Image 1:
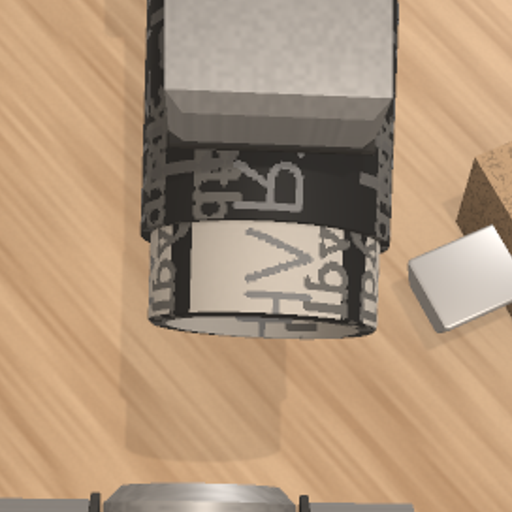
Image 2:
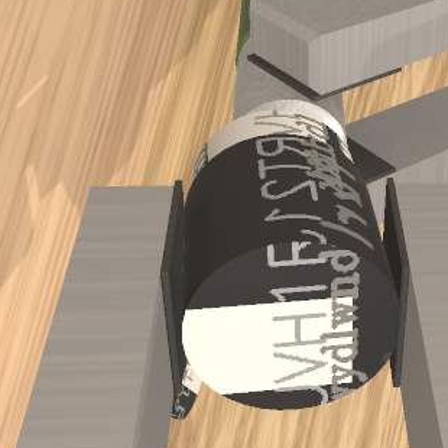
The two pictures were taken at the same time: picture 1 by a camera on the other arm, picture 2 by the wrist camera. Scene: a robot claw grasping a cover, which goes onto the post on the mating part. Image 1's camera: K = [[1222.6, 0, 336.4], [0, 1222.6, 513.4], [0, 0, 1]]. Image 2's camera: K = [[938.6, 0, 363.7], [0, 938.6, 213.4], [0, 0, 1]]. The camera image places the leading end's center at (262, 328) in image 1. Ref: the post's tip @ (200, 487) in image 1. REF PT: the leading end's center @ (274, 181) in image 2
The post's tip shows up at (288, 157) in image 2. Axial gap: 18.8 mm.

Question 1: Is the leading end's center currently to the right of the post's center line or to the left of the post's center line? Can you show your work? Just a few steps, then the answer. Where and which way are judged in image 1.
Leading end at (262, 328), post at (200, 487)
Gap along the axis ≈ 18.8 mm
Pushed straight on, it lands at (261, 489)
Its miss has a component of 60.2 px right
Scale that way ≈ 8.72 px/mm
Offset = 60.2 / 8.72 = 6.9 mm
=> right
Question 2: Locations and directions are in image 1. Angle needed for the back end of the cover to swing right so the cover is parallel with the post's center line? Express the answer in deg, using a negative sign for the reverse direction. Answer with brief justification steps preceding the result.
Leading end at (262, 328)
20 mm back along its center line: (268, 154)
If it were straight, that would be at (264, 158)
The difference has a component of 3.5 px right
At about 8.59 px/mm, that's 3.5 / 8.59 = 0.4 mm
Its back end leans asin(0.4 / 20) = 1° that way, so its leading end points left
=> -1
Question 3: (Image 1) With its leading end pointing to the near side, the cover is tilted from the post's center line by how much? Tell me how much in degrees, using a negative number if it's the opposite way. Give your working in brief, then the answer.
Leading end at (262, 328)
20 mm back along its center line: (268, 154)
If it were straight, that would be at (264, 158)
The difference has a component of 4.3 px to the near side
At about 2.74 px/mm, that's 4.3 / 2.74 = 1.6 mm
Its back end leans asin(1.6 / 20) = 5° that way, so its leading end points to the far side
=> -5
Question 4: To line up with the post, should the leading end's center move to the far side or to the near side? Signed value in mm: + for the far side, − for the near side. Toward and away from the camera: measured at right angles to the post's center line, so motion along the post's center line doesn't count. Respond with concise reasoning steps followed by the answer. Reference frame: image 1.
Image 1: leading end at (262, 328), post at (200, 487)
Image 2: leading end at (274, 181), post at (288, 157)
Let g be the gap along the axis, d the offset away from image 1's camera, and s the offset to the right in image 1
s ≈ 6.9 mm
In image 1 it looks 18.7 mm out along the axis: 1.0 g - 0.05 d = 18.7
In image 2 it looks -2.4 mm across the axis (right is positive): -1.0 d + 0.01 s = -2.4
Solving: g = 18.8 mm, d = 2.5 mm
=> -2.5
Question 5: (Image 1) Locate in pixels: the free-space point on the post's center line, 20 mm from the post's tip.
(203, 312)
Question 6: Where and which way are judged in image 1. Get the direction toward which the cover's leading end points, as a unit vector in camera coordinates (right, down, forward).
[-0.04, 1.00, 0.05]
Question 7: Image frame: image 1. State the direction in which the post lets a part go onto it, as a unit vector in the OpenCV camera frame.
[-0.01, 1.00, -0.03]
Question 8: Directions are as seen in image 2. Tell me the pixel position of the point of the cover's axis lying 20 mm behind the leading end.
(283, 253)
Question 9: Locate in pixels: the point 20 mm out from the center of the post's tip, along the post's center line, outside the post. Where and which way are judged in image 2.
(289, 220)
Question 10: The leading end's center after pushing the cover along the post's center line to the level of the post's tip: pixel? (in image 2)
(275, 124)
